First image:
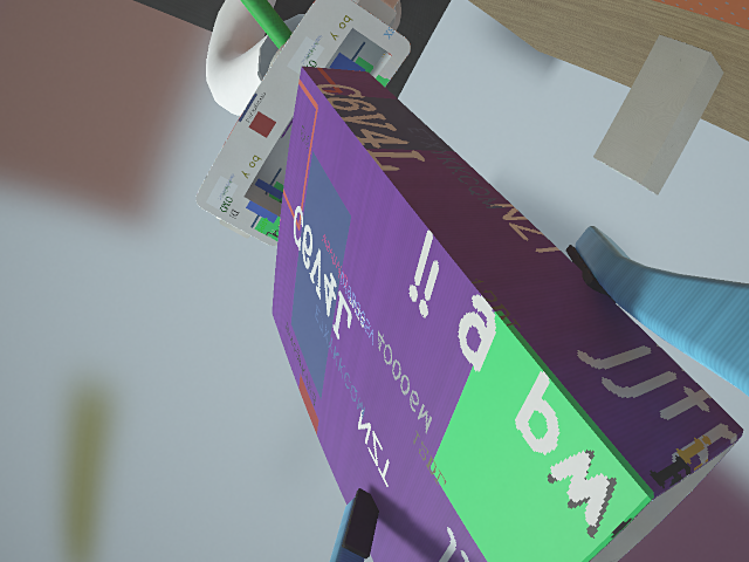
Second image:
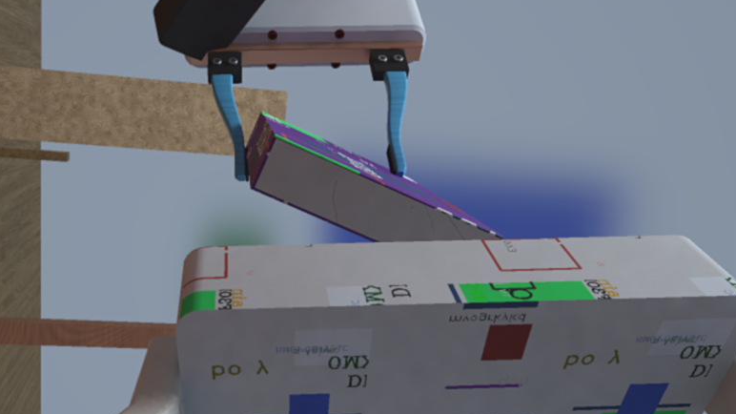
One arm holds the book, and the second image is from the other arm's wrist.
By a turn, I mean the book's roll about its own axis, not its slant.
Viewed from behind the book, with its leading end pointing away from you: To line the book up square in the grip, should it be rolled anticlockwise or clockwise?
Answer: clockwise
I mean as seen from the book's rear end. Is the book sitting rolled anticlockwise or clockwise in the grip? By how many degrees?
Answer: 25° anticlockwise
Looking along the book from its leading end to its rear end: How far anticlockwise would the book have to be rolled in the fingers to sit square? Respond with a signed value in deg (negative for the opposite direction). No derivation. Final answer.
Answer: 25
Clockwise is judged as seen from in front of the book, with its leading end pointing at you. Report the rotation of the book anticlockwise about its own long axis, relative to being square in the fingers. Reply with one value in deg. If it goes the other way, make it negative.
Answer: -25
